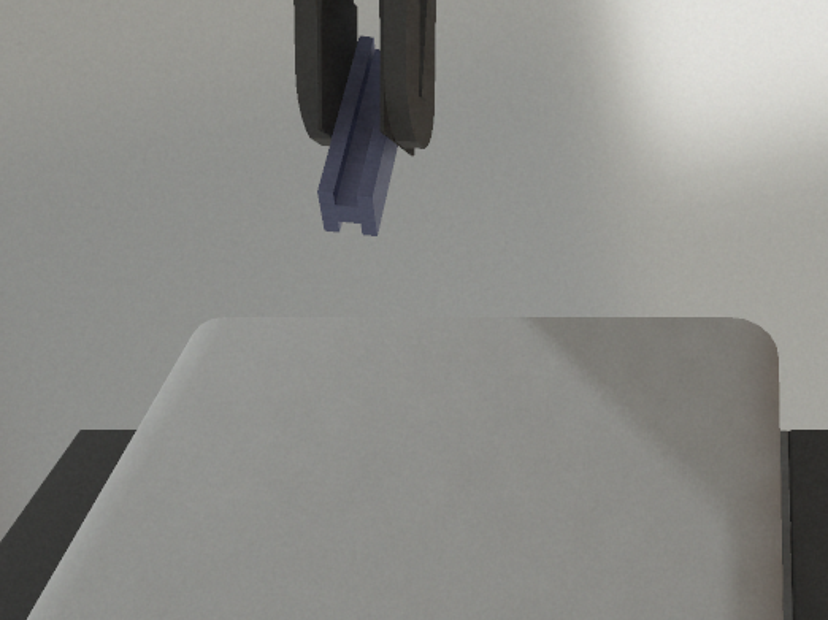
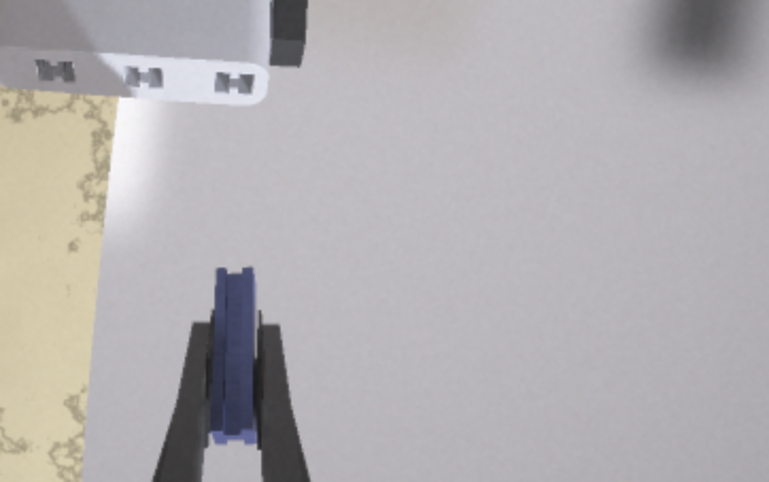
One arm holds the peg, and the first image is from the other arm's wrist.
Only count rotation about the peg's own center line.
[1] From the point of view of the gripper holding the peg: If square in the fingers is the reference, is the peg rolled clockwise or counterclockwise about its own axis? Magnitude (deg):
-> Counterclockwise, 7°
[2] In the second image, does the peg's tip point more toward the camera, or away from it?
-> Away
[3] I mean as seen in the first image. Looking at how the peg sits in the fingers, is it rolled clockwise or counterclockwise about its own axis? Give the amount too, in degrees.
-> Clockwise, 7°
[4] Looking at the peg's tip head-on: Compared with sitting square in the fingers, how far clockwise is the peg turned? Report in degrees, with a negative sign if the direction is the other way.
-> +7
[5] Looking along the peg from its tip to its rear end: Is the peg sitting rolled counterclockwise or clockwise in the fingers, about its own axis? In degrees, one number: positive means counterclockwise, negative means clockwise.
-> -7
